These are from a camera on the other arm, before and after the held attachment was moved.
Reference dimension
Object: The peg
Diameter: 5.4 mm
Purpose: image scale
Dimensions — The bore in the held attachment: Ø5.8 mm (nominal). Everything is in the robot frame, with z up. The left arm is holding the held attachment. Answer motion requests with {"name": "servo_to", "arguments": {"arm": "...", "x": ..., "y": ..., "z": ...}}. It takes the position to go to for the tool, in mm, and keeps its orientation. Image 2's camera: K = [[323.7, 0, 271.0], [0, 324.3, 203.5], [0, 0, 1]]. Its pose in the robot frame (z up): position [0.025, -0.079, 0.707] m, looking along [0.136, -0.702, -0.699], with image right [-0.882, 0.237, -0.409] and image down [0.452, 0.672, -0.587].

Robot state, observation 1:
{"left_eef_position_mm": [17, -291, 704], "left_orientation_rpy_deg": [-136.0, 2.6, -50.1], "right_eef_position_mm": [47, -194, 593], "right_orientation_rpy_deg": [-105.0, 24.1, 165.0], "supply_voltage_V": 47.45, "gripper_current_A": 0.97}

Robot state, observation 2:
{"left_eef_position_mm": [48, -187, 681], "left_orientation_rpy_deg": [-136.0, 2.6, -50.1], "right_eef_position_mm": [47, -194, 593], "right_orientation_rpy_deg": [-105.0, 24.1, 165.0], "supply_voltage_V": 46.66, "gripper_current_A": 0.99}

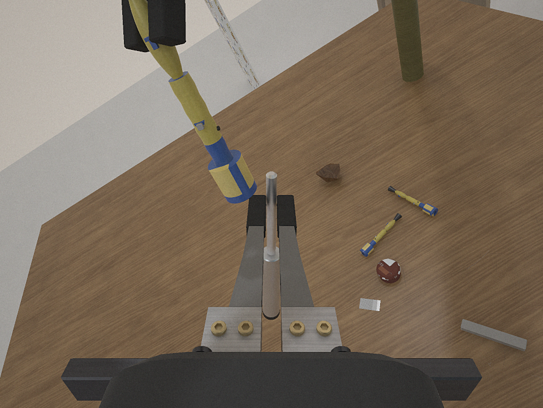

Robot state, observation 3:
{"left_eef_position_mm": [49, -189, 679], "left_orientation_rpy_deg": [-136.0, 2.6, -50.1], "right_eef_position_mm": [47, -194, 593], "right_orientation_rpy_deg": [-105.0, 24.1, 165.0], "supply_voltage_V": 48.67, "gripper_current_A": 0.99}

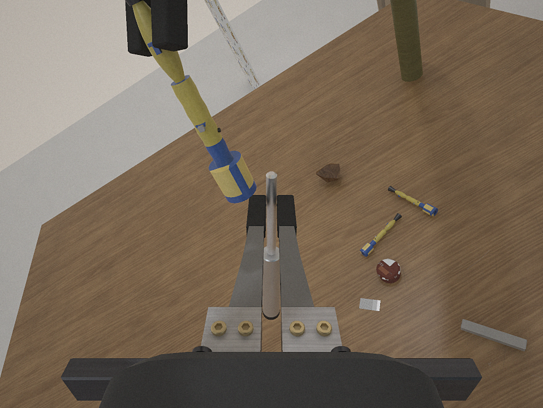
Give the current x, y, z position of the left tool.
[49, -189, 679]
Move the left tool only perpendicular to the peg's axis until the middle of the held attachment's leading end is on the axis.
{"name": "servo_to", "arguments": {"arm": "left", "x": 34, "y": -202, "z": 672}}
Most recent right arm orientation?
[-105.0, 24.1, 165.0]
